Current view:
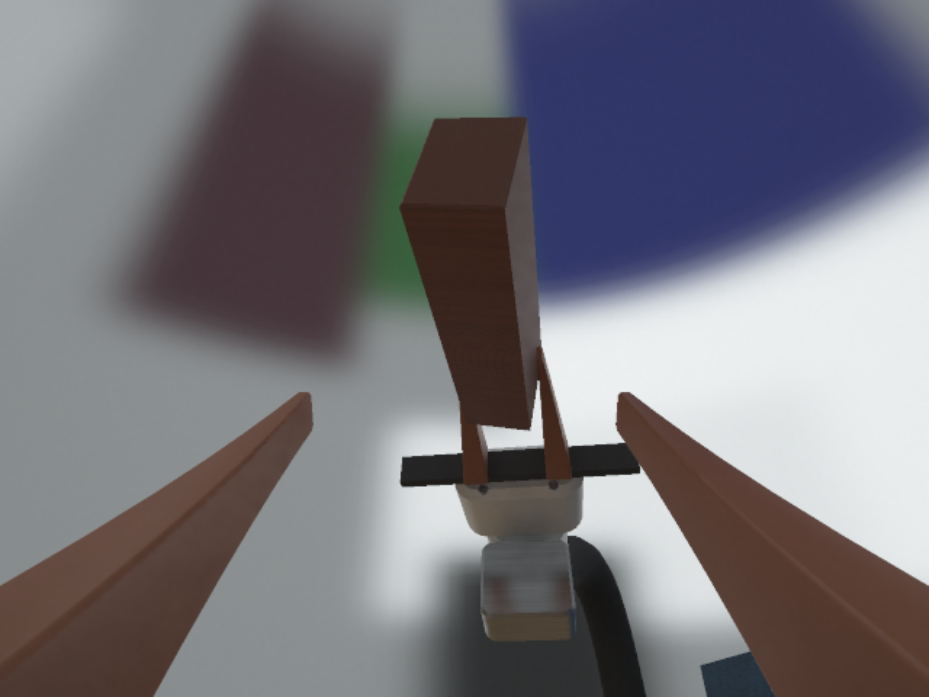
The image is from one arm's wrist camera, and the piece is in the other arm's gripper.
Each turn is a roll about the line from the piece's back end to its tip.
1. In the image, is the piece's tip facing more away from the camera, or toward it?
Toward
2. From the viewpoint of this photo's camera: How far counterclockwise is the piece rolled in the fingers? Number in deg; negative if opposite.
-12
